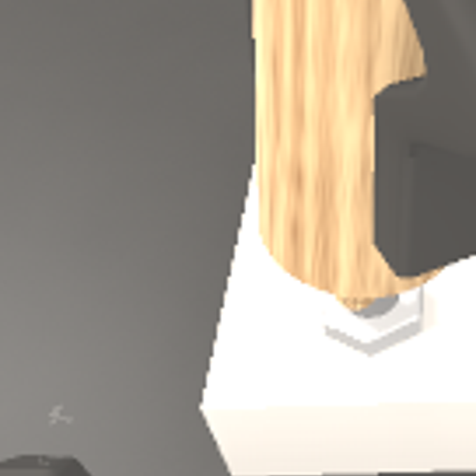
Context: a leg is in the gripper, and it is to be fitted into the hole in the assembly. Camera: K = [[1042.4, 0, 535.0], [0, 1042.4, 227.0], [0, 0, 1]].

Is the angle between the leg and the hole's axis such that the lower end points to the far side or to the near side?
far side

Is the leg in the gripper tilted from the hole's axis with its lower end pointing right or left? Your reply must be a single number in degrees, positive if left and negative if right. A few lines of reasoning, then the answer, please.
Lower end at (355, 293)
30 mm back along its center line: (369, 135)
If it were straight, that would be at (318, 130)
The difference has a component of 48.3 px right
At about 8.76 px/mm, that's 48.3 / 8.76 = 5.5 mm
Its tail end leans asin(5.5 / 30) = 11° that way, so its lower end points left
So: 11

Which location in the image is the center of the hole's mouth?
(371, 296)

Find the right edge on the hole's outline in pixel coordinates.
(398, 290)

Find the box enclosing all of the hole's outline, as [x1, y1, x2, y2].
[344, 275, 399, 317]

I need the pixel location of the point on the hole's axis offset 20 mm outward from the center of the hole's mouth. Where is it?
(350, 194)

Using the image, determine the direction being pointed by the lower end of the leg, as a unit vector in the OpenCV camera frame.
[-0.18, 0.66, 0.73]

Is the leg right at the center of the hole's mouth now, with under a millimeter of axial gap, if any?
yes

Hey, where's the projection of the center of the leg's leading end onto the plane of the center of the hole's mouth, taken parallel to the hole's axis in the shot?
(355, 296)
